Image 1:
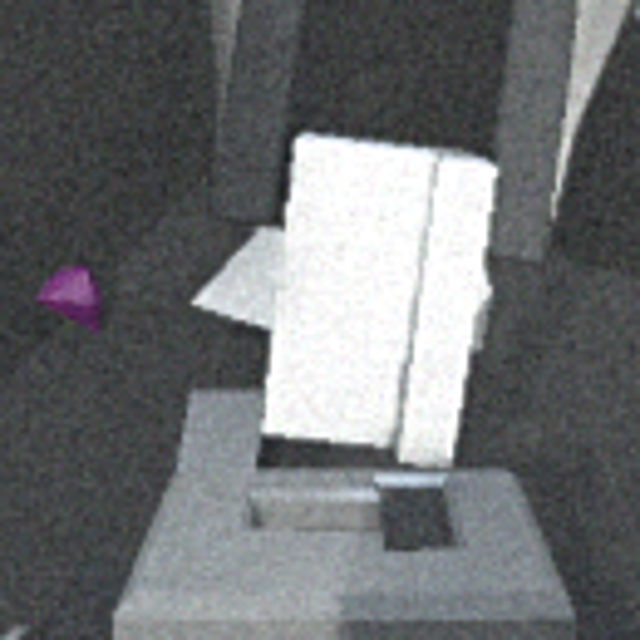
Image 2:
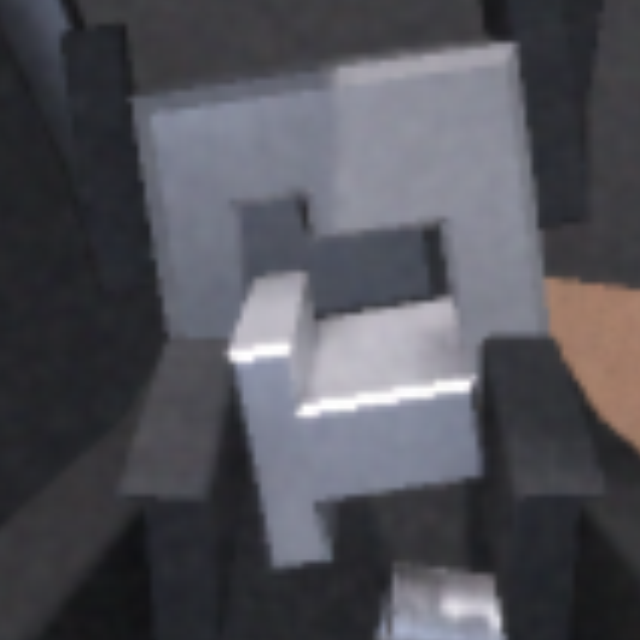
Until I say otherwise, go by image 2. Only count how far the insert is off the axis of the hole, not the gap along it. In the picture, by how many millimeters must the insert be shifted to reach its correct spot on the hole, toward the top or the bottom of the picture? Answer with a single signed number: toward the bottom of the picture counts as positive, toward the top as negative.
-6.6 mm
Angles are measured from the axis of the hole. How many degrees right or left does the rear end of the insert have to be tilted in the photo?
7° right.
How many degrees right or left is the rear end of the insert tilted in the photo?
7° left.
